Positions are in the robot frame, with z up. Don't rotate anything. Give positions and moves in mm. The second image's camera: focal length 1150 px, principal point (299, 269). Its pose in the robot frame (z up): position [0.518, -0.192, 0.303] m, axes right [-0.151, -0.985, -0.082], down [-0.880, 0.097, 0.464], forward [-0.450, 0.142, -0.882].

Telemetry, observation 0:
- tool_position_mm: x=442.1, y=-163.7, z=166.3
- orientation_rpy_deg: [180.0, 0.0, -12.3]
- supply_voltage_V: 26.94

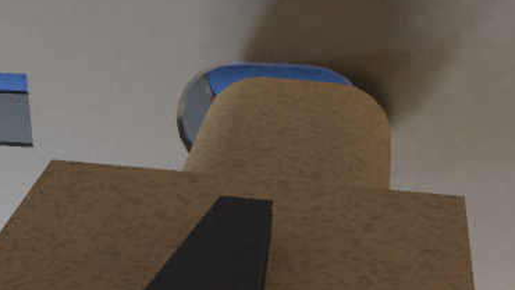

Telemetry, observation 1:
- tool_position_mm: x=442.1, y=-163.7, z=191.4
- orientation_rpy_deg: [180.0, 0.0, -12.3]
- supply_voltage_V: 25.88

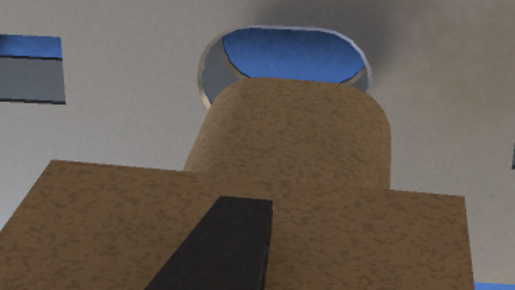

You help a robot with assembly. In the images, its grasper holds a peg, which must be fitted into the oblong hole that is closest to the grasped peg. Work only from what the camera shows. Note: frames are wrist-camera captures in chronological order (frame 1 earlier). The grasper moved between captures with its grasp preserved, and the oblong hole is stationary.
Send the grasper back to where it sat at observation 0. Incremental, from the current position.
x=0.0, y=0.0, z=-25.1

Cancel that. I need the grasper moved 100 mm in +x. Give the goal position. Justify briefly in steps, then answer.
Now at x=442.1, y=-163.7, z=191.4
Move by x=100.0, y=0.0, z=0.0
x: 442.1 + 100.0 = 542.1
y: -163.7 + 0.0 = -163.7
z: 191.4 + 0.0 = 191.4
=> x=542.1, y=-163.7, z=191.4
